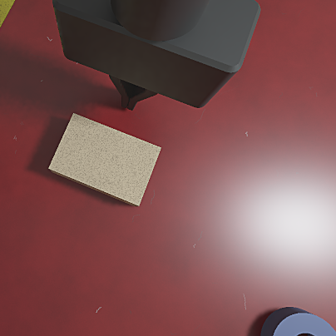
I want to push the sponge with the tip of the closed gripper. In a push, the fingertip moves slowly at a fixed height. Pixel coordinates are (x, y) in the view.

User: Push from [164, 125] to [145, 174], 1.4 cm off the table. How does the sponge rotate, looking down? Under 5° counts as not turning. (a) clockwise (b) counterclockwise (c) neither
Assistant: a
